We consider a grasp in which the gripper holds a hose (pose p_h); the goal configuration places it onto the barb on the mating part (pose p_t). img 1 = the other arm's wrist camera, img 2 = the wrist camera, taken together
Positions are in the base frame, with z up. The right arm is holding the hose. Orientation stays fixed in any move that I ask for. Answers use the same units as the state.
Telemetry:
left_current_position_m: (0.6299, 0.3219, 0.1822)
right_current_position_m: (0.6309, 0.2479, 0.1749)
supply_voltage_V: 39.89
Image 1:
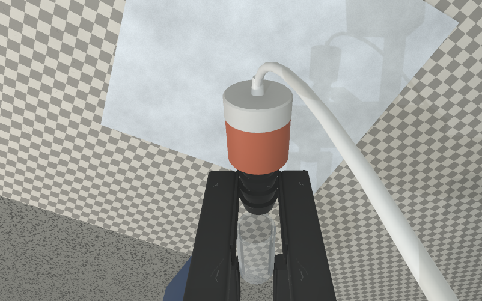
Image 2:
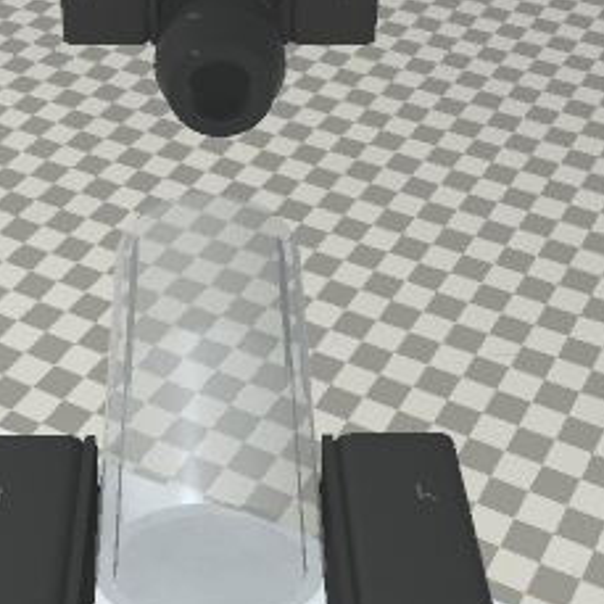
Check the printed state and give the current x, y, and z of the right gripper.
(0.6309, 0.2479, 0.1749)
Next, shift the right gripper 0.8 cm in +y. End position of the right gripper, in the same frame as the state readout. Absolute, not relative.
(0.6309, 0.2559, 0.1749)
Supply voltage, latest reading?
39.89 V
